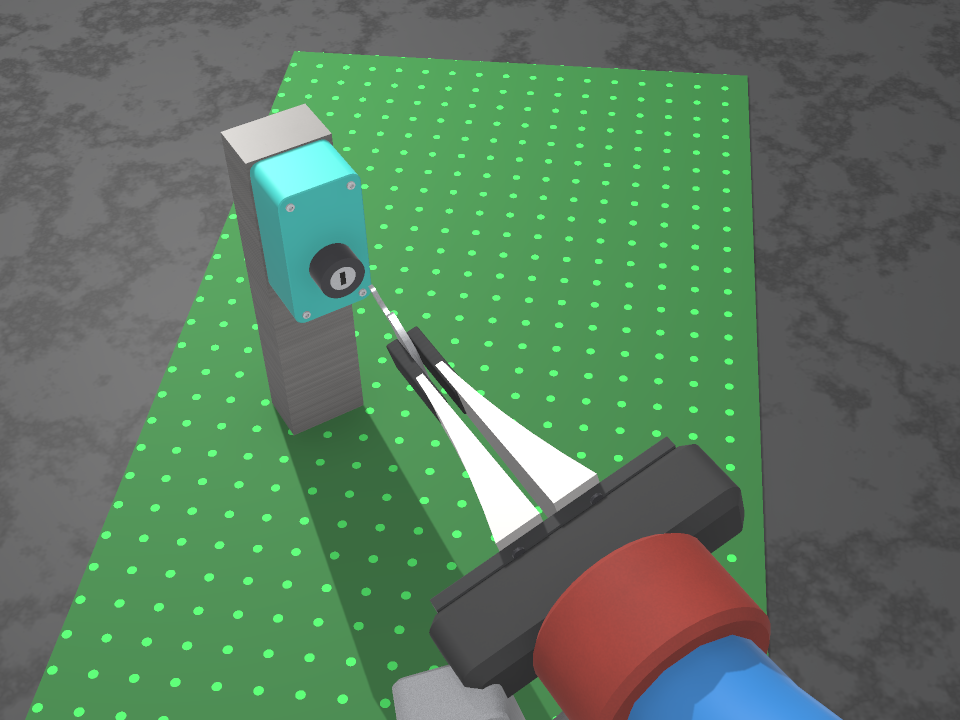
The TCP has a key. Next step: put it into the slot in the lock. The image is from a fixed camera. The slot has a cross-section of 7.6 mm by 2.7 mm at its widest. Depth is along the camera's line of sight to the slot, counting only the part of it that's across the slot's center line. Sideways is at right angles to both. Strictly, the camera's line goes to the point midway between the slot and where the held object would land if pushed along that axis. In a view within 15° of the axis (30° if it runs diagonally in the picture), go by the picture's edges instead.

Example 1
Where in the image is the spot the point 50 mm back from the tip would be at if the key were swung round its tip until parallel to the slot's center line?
(426, 355)

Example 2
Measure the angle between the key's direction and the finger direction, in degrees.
6 degrees

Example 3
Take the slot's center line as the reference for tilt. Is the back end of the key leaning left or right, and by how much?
Left, 5°

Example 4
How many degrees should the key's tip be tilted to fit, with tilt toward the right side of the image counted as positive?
-5°

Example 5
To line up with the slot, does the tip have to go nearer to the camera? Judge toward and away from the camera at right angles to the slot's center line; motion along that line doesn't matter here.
No

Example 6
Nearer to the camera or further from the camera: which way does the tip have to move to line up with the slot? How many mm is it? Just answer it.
Further, 15.3 mm

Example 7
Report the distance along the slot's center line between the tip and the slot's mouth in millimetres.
29.2 mm

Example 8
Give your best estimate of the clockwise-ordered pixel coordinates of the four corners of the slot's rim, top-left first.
(339, 273), (344, 271), (346, 283), (341, 285)

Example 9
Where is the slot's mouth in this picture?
(343, 278)

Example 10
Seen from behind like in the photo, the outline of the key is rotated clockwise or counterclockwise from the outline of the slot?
counterclockwise

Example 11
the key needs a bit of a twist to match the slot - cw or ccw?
cw

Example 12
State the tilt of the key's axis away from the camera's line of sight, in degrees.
45 degrees

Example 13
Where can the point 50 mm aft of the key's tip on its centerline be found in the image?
(416, 359)

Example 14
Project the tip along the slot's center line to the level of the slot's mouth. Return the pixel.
(340, 249)

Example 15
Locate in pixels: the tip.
(370, 286)
